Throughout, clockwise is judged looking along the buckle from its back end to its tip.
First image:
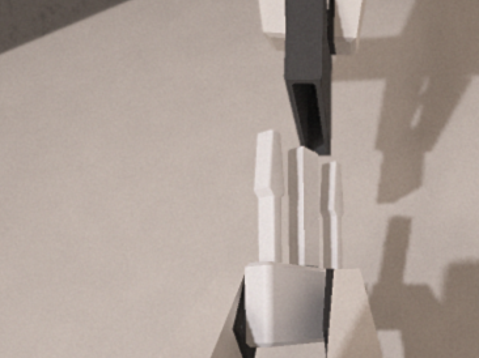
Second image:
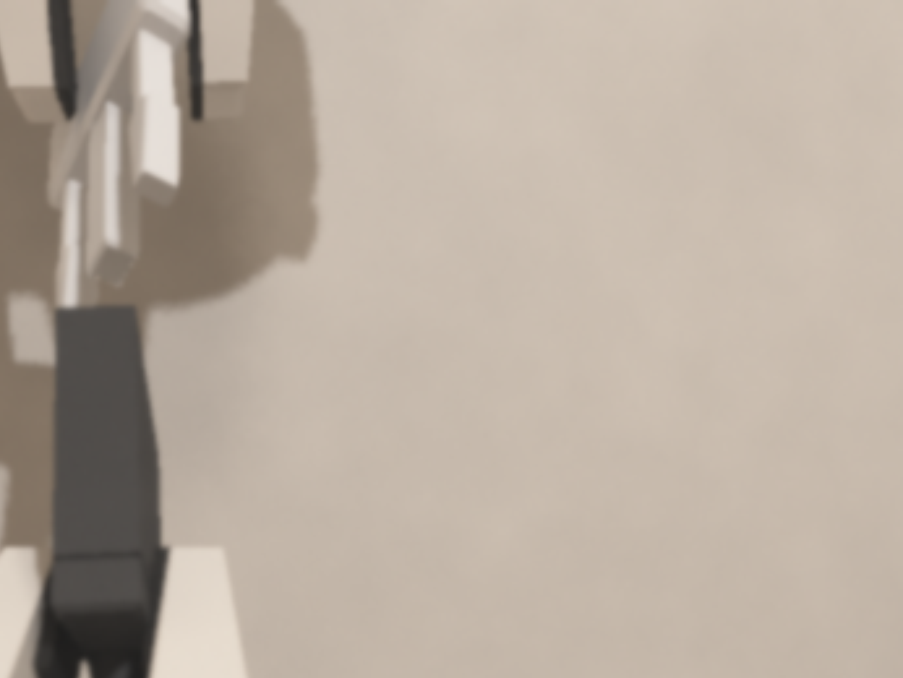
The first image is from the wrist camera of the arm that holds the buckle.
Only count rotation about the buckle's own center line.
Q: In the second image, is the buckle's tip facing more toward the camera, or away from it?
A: toward

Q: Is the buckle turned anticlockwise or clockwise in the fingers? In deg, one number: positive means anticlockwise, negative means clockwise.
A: 31

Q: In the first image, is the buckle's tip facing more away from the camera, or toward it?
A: away

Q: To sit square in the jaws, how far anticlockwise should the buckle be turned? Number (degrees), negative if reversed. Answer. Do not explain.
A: -31
